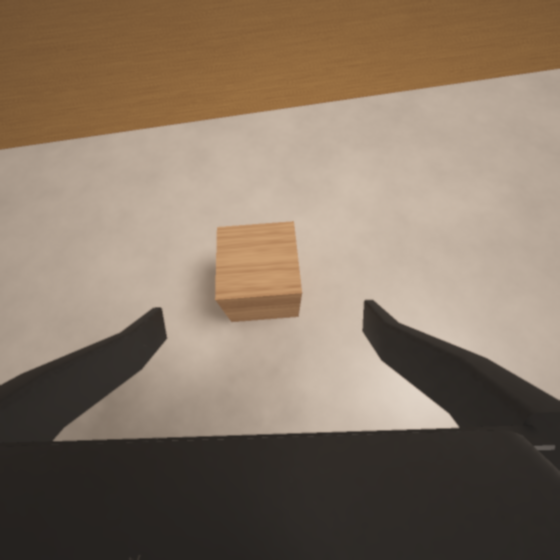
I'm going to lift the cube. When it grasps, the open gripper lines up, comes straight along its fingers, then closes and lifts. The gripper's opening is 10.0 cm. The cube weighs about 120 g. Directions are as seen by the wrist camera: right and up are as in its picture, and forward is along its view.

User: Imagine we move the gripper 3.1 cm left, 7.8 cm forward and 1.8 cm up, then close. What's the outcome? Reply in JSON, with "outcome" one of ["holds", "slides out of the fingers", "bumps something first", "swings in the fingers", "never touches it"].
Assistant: {"outcome": "bumps something first"}

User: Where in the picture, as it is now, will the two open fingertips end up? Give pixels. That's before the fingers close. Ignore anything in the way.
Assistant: (168, 285) and (293, 280)

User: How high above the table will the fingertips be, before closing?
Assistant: 3.2 cm

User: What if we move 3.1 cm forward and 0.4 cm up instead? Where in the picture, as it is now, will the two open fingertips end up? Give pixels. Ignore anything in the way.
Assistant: (186, 308) and (347, 302)

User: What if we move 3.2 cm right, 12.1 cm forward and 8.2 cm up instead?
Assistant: (252, 217) and (357, 213)

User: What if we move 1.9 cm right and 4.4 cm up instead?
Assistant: (202, 236) and (400, 228)

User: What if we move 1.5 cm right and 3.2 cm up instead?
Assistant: (194, 261) and (392, 253)
